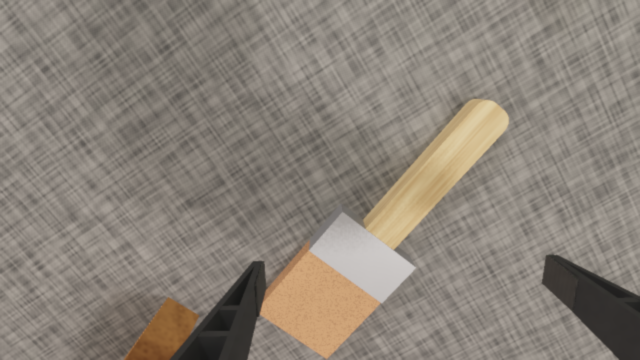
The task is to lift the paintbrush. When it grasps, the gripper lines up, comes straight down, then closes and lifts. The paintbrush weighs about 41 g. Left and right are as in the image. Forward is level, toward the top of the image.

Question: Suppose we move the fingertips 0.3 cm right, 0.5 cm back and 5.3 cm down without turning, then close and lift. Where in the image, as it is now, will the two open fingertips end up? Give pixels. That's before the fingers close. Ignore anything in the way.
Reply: [288, 227] and [484, 223]

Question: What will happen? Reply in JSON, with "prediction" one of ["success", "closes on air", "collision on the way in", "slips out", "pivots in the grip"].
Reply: {"prediction": "closes on air"}

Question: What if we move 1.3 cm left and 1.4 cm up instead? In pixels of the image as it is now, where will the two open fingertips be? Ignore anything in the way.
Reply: [215, 299] and [528, 293]
